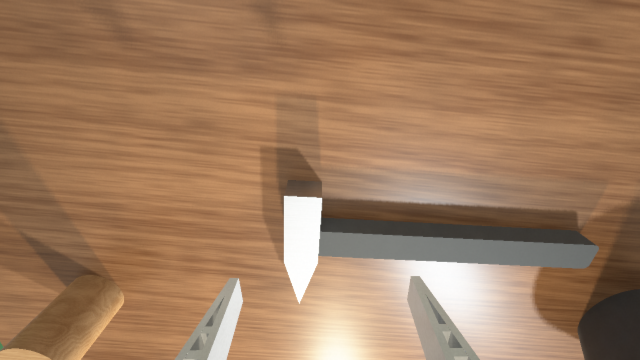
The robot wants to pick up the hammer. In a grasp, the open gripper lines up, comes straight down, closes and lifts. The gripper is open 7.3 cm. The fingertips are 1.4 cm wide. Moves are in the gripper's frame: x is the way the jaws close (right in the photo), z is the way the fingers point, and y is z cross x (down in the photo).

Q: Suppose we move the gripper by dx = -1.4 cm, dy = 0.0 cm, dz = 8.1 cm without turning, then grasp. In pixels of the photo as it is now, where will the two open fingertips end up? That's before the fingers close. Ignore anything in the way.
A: (250, 199) and (355, 197)

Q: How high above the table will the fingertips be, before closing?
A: 1.1 cm

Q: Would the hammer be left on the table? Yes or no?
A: No

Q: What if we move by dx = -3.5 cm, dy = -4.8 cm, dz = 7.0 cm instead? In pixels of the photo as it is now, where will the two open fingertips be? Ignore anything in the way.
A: (200, 138) and (324, 136)

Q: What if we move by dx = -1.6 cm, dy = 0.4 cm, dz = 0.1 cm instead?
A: (205, 295) and (370, 293)

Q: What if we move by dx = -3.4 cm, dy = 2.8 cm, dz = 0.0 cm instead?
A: (178, 334) and (330, 333)

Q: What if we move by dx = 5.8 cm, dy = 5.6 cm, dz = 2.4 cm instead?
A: (361, 327) and (485, 325)

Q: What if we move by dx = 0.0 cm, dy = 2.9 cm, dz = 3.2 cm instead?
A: (261, 284) and (387, 283)

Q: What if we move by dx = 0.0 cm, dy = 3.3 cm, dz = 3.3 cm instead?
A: (262, 287) and (386, 286)

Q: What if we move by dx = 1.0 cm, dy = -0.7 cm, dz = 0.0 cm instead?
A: (260, 277) and (433, 275)

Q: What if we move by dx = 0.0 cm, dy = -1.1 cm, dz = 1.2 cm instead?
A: (244, 252) and (403, 250)
